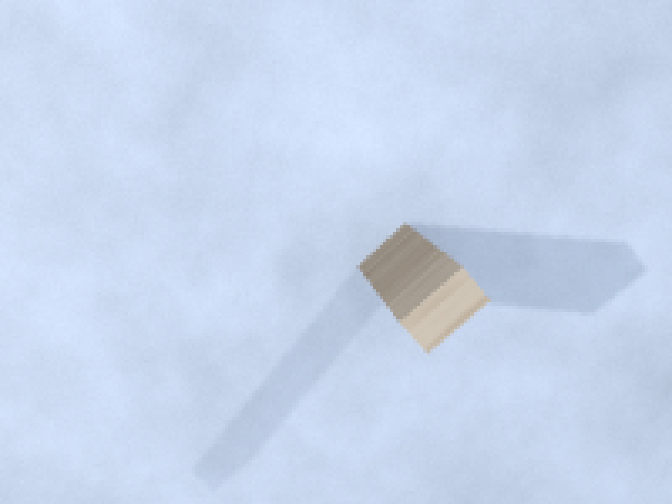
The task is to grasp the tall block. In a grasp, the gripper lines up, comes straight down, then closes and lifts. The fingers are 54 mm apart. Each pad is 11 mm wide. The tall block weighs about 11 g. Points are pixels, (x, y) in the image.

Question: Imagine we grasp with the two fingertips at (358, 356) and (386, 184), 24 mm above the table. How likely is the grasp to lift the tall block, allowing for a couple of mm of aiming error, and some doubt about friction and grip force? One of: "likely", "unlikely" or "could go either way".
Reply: unlikely
